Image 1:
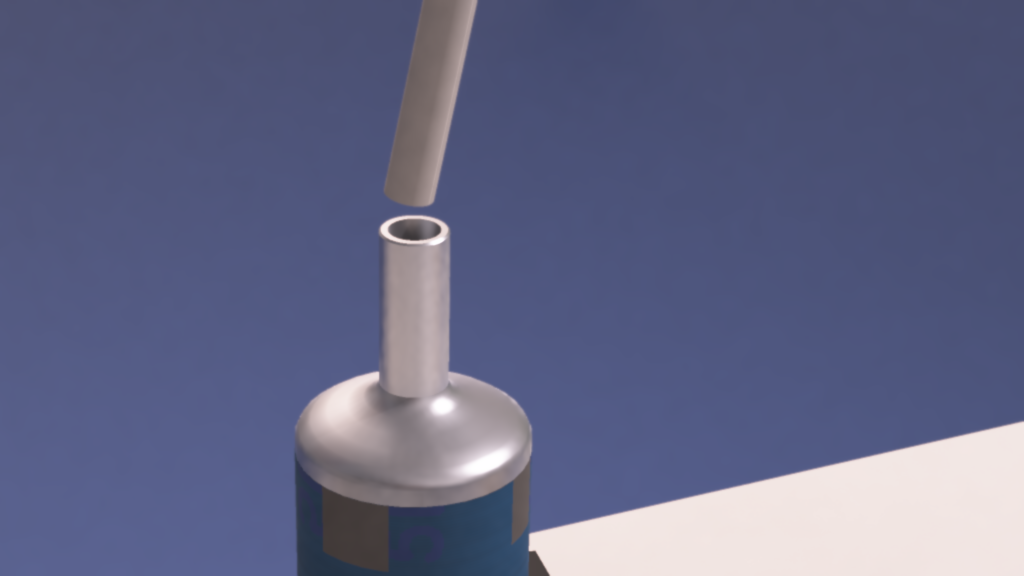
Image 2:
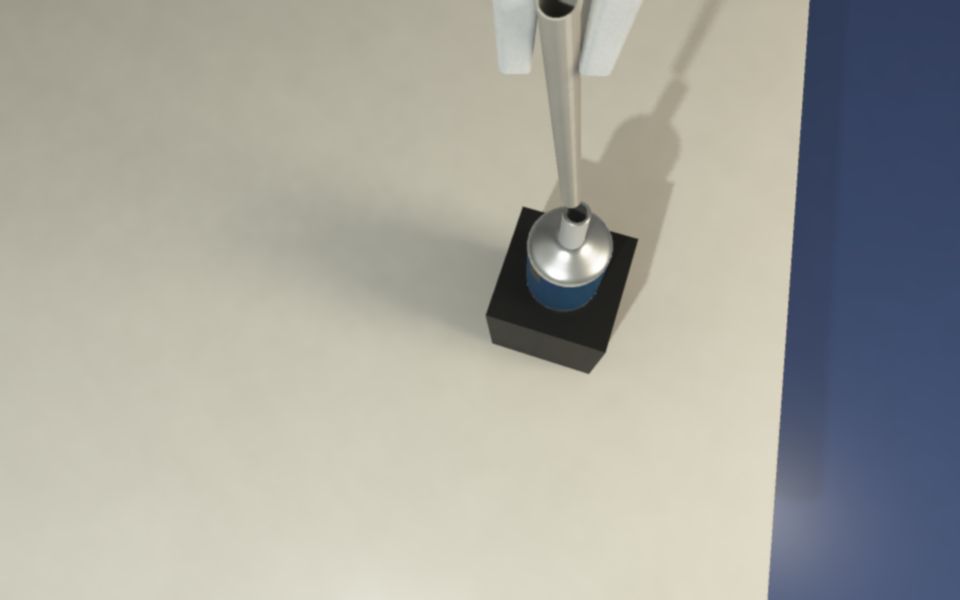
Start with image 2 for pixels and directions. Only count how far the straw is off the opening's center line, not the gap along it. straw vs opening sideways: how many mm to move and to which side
3.9 mm, right
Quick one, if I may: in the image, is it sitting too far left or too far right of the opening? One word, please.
left
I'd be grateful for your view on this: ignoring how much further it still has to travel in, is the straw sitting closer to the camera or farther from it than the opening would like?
farther
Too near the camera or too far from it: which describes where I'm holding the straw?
Too far from it.
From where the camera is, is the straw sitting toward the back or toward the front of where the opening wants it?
back
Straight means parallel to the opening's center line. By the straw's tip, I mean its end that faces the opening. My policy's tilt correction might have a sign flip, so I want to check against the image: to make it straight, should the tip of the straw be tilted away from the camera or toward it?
The tip should be tilted toward the camera.
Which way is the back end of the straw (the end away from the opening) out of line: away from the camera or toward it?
Toward it
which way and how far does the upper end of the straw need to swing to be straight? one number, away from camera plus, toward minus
+10°
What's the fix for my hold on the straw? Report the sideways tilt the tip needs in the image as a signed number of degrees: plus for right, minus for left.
-4°
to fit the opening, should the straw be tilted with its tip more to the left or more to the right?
left
